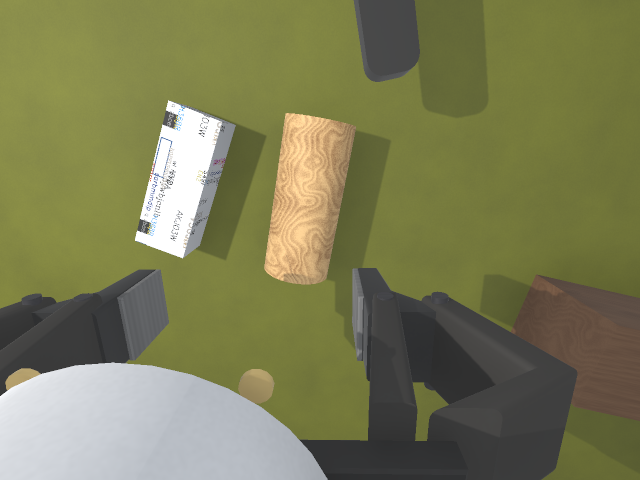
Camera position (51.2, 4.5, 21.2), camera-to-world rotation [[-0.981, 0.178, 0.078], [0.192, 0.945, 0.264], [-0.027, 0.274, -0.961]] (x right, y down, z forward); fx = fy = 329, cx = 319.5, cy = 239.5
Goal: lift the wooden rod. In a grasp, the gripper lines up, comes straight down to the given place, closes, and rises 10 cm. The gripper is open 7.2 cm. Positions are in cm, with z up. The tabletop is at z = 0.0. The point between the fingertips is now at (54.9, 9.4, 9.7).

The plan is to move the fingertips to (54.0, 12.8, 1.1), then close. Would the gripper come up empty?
Yes
